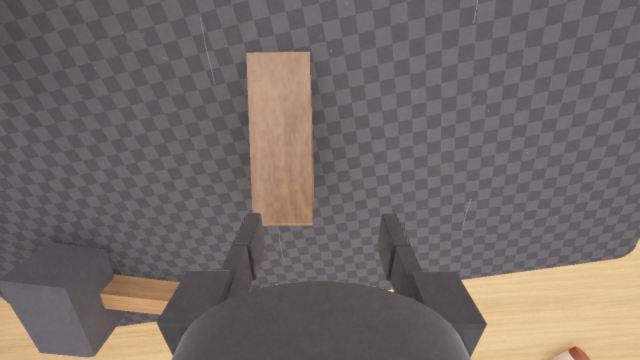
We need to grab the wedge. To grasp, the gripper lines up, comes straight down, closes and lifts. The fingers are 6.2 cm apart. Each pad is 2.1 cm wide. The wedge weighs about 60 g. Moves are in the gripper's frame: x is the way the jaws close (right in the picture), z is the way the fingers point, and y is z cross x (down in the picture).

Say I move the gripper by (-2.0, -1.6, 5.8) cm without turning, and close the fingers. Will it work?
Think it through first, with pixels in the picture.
Open fingertips: (250, 159) and (337, 160)
Their height above the table: 1.5 cm
Way in: clear.
The fingers overlap it by 2.1 cm from their tips.
Width at the pads: 3.9 cm
Once gripped, the pads press on it head-on.
Weight: about 60 g
Center of mass: (284, 158), 0.2 cm horizontally from the middle of where it's gripped
The pads can hold that.
Answer: Yes.

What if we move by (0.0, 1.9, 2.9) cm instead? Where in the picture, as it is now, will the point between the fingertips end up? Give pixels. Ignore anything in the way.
(321, 225)

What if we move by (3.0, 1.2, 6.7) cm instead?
(358, 188)

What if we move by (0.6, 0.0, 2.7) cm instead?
(330, 203)
